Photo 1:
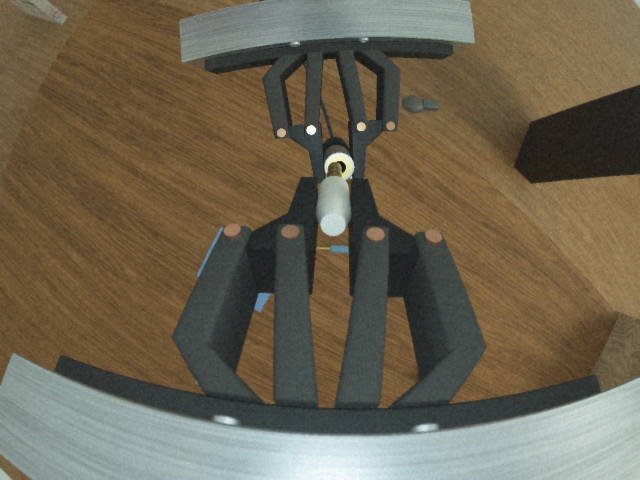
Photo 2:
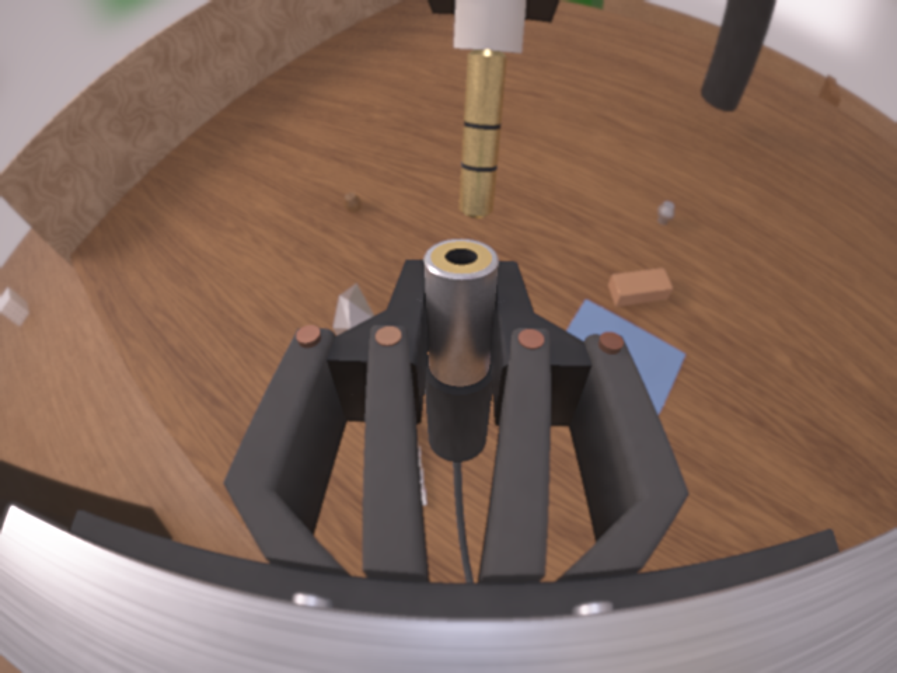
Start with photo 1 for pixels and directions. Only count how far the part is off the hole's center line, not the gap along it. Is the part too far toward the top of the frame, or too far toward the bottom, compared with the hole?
Too far toward the top

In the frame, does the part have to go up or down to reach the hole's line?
It has to go down in the frame.

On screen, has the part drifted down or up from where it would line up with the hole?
Up

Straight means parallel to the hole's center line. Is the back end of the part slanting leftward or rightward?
It slants leftward.

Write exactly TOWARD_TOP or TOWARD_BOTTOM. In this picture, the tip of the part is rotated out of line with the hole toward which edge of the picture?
TOWARD_TOP

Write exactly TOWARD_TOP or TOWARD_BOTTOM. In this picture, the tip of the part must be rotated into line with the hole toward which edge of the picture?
TOWARD_BOTTOM

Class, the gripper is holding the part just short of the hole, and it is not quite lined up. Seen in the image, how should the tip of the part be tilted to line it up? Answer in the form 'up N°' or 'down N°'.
down 4°

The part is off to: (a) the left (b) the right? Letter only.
a

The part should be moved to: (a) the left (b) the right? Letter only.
b

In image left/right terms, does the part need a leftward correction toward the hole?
No
